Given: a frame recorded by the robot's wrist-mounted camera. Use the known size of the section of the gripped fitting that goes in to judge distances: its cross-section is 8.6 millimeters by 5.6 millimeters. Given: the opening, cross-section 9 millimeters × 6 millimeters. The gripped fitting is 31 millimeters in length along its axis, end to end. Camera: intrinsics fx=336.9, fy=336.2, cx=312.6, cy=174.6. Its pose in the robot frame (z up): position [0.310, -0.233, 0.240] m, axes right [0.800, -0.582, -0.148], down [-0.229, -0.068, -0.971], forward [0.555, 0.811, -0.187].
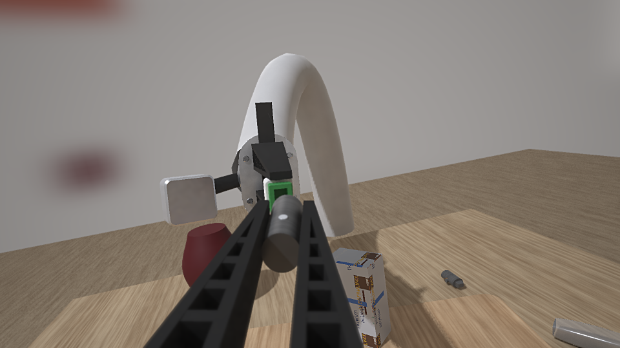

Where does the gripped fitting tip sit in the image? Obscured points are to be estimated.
[289, 204]
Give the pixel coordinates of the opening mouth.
[281, 198]
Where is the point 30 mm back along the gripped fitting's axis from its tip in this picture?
[281, 250]
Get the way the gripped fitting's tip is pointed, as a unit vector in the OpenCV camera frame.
[0.01, -0.38, 0.92]
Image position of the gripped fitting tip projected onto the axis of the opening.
[286, 206]
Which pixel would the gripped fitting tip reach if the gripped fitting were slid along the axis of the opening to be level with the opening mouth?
[284, 197]
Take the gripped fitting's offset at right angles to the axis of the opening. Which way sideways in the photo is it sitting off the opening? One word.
right
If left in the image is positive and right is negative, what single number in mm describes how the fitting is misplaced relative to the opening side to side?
-1.3 mm
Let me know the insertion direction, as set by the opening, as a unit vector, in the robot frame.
[0.42, 0.90, -0.09]
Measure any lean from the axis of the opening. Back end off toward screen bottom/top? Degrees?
Toward screen bottom, 19°
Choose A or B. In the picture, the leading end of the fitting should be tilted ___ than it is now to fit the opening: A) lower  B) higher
A
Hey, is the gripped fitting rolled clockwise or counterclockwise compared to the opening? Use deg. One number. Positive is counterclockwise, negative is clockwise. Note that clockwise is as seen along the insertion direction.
-3
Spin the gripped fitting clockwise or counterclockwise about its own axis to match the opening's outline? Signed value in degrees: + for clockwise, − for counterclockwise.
-3
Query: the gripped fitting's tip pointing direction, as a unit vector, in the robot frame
[0.61, 0.77, 0.20]
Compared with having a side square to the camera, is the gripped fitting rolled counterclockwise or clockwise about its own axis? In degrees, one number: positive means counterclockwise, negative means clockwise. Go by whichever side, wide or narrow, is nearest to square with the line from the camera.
10
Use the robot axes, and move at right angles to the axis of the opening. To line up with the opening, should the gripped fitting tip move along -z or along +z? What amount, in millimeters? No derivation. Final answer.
-z, 0.5 mm
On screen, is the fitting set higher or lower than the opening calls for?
higher
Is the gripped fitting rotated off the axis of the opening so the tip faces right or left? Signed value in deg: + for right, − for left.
10
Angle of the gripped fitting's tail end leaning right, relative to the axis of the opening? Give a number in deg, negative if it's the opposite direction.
-10
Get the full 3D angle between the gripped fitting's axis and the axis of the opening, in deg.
22°
